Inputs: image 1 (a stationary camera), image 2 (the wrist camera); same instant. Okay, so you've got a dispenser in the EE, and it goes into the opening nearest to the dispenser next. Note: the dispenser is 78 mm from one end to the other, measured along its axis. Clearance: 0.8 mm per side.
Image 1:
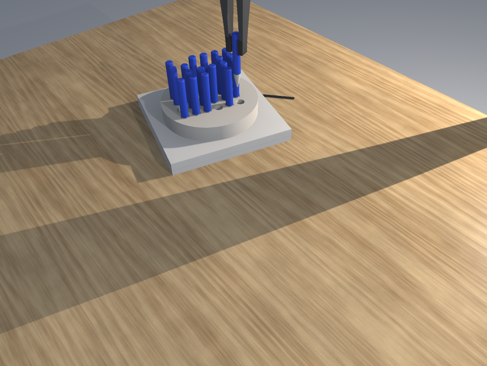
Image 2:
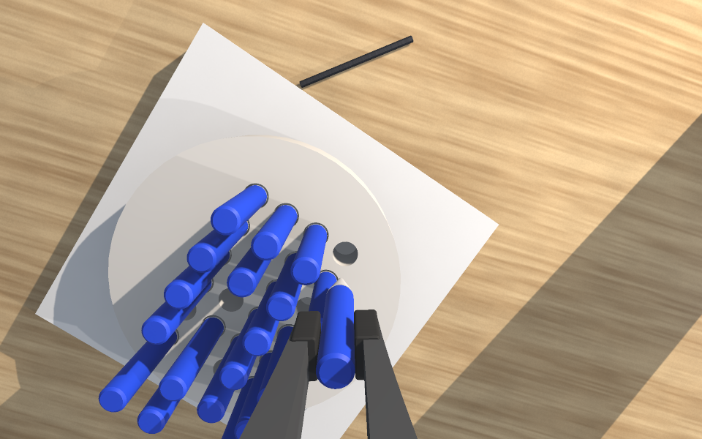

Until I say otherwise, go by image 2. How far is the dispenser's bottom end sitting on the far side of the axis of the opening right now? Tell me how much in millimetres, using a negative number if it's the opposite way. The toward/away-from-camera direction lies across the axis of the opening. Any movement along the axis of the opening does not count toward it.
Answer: 4
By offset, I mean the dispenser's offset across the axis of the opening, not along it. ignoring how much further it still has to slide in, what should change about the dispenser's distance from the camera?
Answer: make it closer
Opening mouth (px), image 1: (240, 101)
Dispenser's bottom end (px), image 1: (237, 86)
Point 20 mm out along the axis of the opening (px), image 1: (240, 89)
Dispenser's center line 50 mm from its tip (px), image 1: (236, 53)
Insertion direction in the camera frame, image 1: [0.02, 0.72, 0.70]
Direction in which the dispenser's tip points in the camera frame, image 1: [0.02, 0.72, 0.69]
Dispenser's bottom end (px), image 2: (340, 280)
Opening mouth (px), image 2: (345, 253)
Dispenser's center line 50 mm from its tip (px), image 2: (337, 329)
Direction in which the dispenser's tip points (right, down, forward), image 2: [0.00, -0.20, 0.98]
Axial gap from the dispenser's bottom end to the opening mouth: 27 mm
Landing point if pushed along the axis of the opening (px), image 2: (341, 262)
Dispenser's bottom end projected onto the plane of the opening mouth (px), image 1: (237, 102)
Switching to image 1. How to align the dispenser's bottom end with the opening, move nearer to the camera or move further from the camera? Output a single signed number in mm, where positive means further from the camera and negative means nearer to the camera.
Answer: 2
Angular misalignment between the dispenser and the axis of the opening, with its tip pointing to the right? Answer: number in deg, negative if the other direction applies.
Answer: 0.0
